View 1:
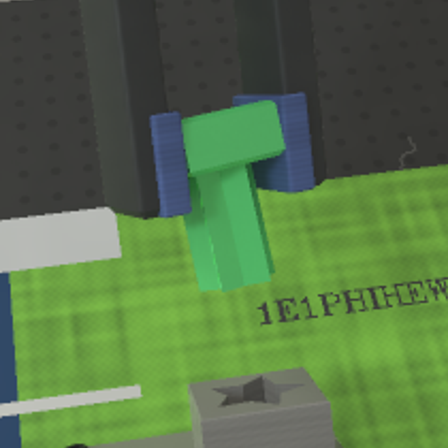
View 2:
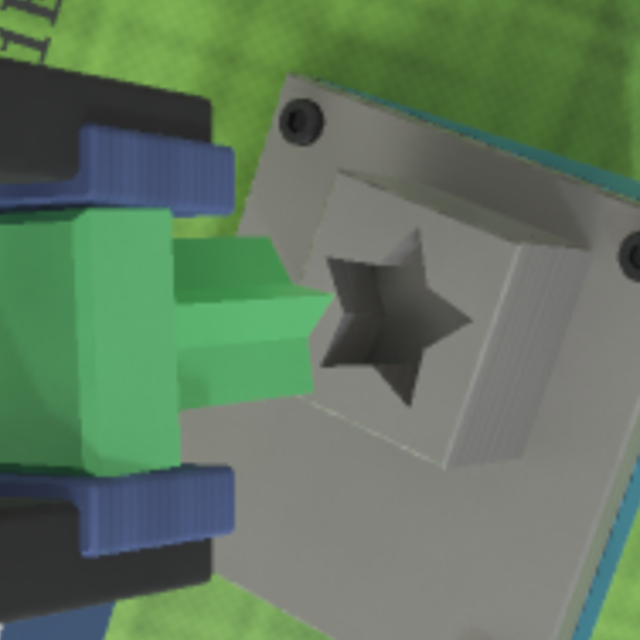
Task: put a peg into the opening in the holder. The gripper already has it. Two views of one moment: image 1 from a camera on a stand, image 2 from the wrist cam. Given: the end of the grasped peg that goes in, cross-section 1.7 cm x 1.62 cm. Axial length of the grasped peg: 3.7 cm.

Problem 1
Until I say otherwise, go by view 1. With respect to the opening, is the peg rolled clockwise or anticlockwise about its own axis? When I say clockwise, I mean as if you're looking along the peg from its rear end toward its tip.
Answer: anticlockwise
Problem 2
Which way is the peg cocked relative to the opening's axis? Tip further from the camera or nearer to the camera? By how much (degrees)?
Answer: nearer, 4 degrees
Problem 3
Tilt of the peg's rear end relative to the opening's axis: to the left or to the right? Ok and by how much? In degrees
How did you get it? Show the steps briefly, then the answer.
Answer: Tip at (240, 283)
30 mm back along its center line: (209, 146)
If it were straight, that would be at (224, 144)
The difference has a component of 15.6 px to the left
At about 4.73 px/mm, that's 15.6 / 4.73 = 3.3 mm
Its rear end leans asin(3.3 / 30) = 6° that way, so its tip points to the right
So: left, 6 degrees
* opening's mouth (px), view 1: (255, 391)
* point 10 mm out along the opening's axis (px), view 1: (250, 347)
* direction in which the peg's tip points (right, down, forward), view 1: [0.22, 0.97, 0.07]
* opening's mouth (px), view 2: (388, 315)
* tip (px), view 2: (272, 322)
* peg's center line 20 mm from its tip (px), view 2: (134, 333)
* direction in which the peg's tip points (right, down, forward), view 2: [0.59, -0.06, 0.80]
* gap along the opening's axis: 24.6 mm
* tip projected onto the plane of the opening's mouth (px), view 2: (391, 324)
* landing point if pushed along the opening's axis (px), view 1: (252, 393)
